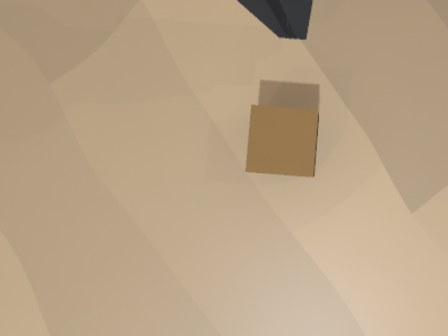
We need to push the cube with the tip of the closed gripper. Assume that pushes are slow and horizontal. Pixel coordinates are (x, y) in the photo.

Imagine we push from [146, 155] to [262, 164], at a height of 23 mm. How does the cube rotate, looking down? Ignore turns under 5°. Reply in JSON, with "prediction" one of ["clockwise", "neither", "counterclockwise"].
{"prediction": "counterclockwise"}

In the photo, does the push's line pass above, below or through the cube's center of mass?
Below it

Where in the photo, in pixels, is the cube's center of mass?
[285, 143]
